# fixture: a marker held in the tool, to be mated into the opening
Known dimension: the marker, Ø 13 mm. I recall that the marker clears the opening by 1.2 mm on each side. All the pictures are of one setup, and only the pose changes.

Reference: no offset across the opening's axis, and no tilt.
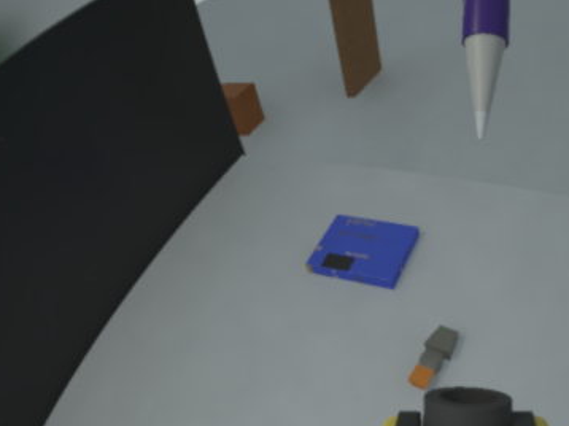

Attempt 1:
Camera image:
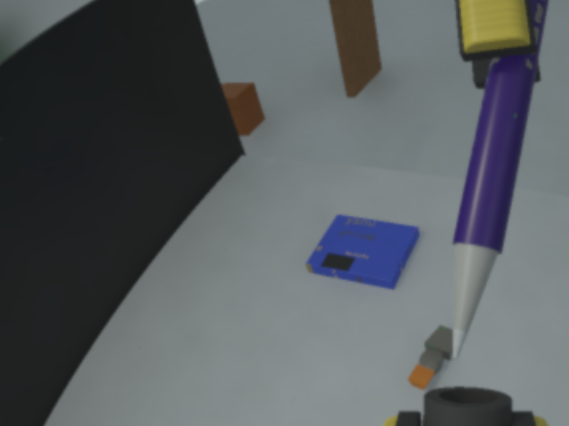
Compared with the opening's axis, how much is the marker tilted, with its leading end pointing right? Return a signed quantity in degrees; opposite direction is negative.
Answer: -9
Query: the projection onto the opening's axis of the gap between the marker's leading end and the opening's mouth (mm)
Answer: 10 mm

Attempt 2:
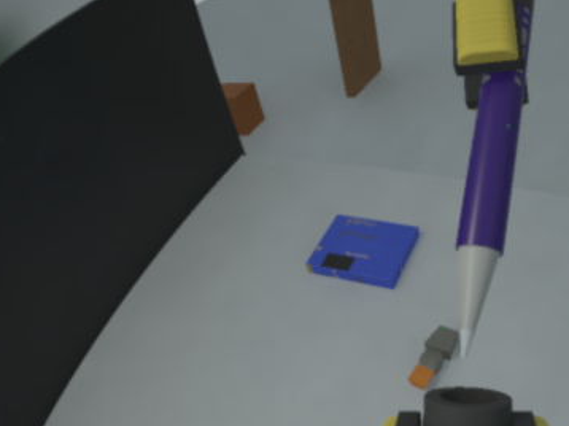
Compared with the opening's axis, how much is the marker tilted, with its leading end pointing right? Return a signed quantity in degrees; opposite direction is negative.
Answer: -6
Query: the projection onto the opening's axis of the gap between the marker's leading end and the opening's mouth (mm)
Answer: 10 mm

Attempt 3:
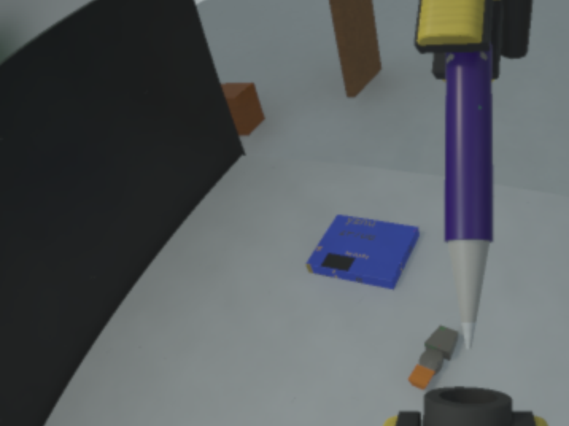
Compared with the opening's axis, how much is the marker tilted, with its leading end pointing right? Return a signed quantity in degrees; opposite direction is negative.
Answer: +3
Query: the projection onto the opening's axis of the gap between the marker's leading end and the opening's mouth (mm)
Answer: 12 mm
